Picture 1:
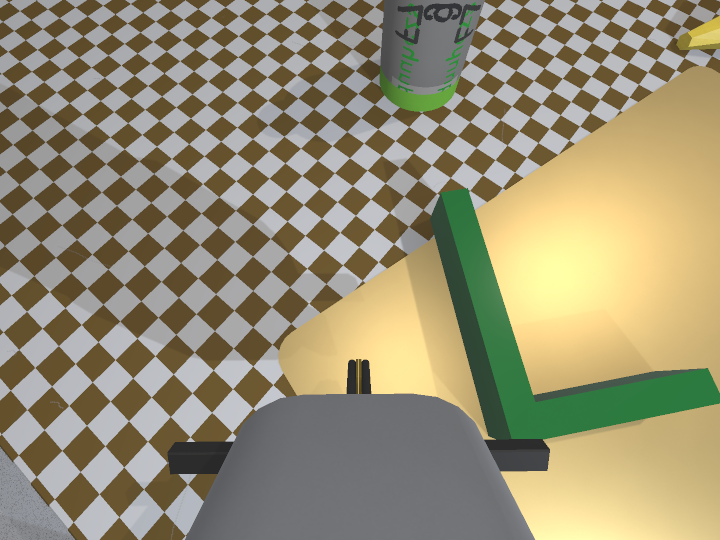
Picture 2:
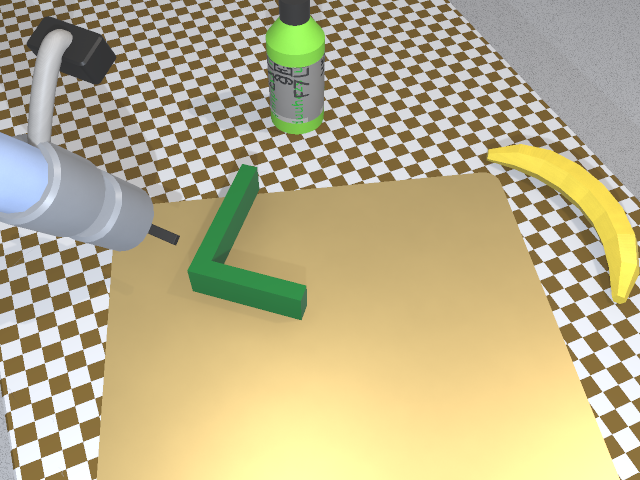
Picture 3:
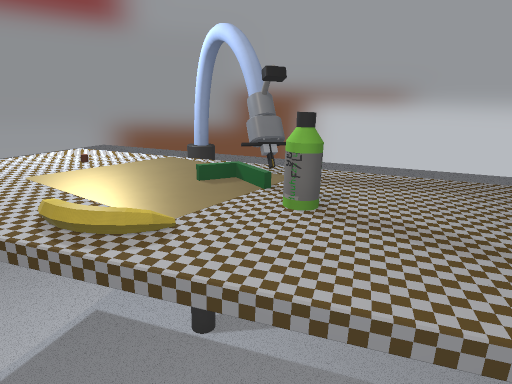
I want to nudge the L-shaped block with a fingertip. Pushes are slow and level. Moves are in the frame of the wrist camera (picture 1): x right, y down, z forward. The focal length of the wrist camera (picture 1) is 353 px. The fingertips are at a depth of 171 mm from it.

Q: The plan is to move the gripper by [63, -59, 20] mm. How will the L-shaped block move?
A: It slides, and turns clockwise by about 15° (seen from above).
